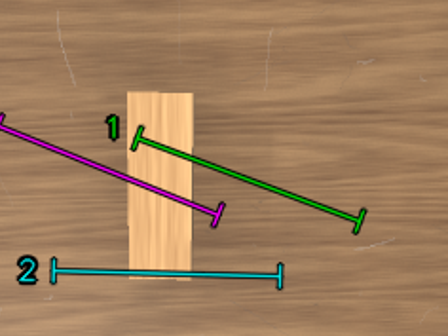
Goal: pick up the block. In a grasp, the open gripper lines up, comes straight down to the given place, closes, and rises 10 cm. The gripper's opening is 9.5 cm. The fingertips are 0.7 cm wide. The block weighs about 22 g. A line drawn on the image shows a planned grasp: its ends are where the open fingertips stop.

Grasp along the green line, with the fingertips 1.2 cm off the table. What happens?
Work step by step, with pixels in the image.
Open fingertips: (137, 138) and (359, 221)
Way in: a finger hits the block at (128, 144).
Answer: A finger hits the block on the way in.
